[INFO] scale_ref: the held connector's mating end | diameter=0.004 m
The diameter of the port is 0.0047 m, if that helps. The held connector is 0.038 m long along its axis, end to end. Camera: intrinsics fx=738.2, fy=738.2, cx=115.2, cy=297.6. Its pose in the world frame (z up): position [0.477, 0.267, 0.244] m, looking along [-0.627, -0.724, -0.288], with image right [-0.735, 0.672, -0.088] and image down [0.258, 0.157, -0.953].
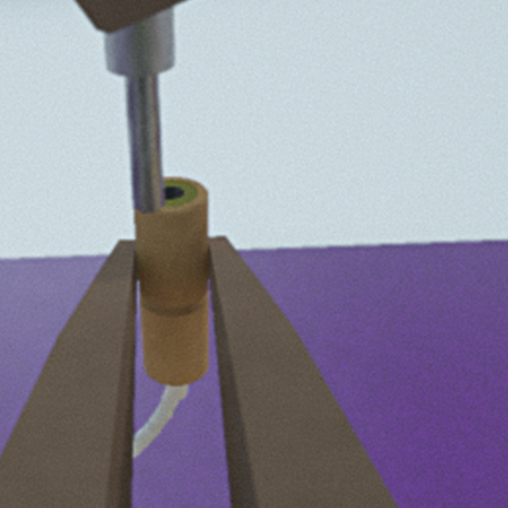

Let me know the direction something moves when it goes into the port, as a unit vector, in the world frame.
[-0.22, -0.25, -0.94]
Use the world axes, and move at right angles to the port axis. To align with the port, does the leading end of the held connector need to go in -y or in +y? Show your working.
Move right ≈ 3.2 mm, along [-0.70, 0.71, -0.03]
Move away from the camera ≈ 28.7 mm, along [-0.68, -0.66, 0.33]
y: 3.2 × 0.71 + 28.7 × -0.66 = -16.7 mm
Final answer: -y
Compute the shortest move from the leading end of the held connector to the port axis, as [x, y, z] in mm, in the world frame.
[-21.6, -16.5, 9.5]
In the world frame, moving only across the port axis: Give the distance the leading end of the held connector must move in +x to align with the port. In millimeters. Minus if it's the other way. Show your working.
Move right ≈ 3.2 mm, along [-0.70, 0.71, -0.03]
Move away from the camera ≈ 28.7 mm, along [-0.68, -0.66, 0.33]
x: 3.2 × -0.7 + 28.7 × -0.68 = -21.8 mm
Final answer: -21.8
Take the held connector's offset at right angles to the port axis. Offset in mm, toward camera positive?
28.7 mm
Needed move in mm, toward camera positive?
-28.7 mm
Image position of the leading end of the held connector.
[148, 208]
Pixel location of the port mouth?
[170, 193]
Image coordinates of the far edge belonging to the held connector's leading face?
[148, 202]
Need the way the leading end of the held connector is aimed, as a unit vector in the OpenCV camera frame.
[0.08, 0.80, 0.60]
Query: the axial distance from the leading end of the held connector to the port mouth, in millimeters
13.7 mm
